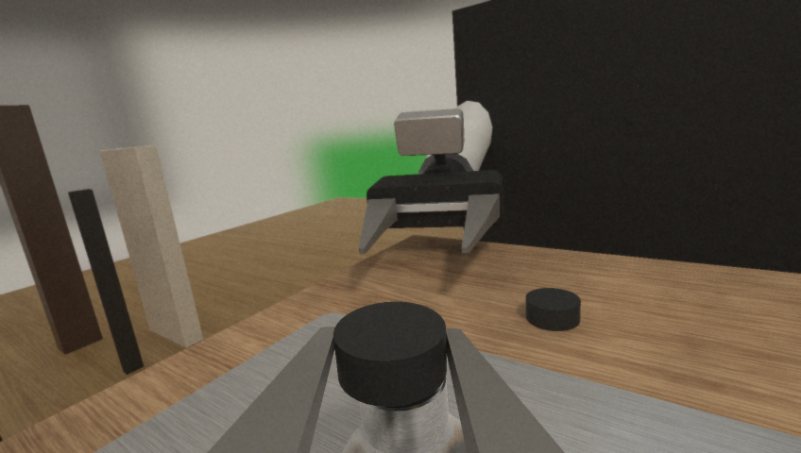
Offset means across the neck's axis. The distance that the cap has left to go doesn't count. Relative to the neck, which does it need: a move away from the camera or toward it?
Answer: away
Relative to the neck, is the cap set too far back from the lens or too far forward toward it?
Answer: Too far forward toward the lens, 6.4 mm.
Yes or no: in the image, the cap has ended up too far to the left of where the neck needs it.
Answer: Yes
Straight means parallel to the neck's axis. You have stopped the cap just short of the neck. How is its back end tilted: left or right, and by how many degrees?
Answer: Right, 2°
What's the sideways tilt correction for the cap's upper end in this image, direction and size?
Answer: Left, 2°
